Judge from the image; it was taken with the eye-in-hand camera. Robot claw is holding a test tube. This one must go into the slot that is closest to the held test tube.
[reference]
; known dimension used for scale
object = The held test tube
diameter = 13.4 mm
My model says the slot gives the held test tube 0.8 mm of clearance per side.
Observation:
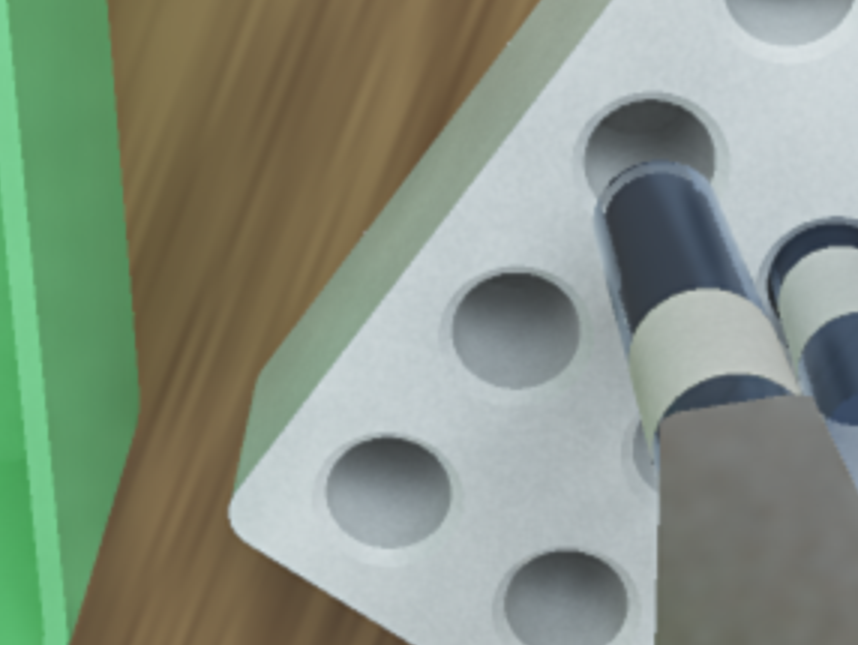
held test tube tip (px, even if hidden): (656, 217)
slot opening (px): (650, 166)
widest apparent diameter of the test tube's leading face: 117 px
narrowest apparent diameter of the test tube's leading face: 107 px
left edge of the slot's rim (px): (585, 177)
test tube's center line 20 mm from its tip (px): (684, 301)
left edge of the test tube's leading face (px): (598, 229)
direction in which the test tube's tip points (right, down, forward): [-0.05, -0.26, 0.96]
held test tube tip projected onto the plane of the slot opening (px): (642, 141)
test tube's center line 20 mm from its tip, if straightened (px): (672, 304)

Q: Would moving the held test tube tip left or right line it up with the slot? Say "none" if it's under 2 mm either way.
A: none

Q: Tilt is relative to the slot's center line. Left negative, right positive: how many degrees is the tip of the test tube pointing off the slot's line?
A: -3°

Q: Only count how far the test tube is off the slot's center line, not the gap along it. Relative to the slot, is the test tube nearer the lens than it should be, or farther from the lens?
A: Nearer

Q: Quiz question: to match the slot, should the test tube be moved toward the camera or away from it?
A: Away from it
